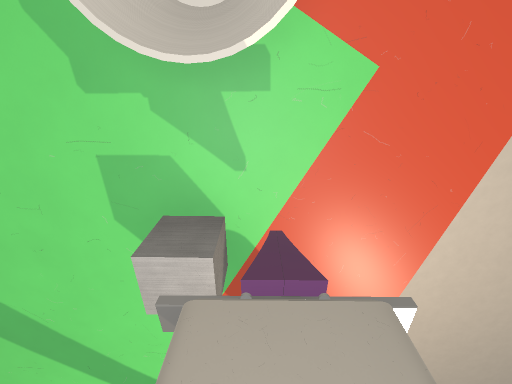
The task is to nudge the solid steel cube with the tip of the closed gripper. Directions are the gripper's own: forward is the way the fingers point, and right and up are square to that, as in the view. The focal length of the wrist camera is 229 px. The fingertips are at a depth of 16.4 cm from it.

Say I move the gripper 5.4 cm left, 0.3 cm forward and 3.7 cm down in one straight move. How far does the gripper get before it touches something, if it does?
About 4.3 cm
